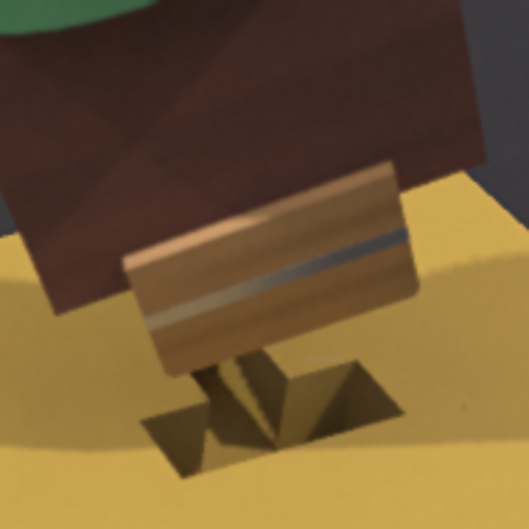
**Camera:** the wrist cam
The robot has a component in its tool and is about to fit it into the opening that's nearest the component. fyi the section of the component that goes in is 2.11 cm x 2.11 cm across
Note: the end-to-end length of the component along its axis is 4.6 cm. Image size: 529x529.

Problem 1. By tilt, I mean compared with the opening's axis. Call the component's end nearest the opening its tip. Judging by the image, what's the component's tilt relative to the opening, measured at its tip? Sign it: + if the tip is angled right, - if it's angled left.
21.3°
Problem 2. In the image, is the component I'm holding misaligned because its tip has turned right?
Yes
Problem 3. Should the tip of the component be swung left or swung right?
It should be swung left.
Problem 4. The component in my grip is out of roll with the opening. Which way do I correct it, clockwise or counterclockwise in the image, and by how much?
Counterclockwise, by 20.7°.
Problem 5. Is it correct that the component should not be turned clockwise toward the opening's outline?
Yes
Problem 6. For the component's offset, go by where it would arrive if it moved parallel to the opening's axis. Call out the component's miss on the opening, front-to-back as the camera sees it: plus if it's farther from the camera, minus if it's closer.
-1 mm
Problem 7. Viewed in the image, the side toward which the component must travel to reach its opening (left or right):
Left
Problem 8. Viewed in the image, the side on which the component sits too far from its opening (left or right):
Right
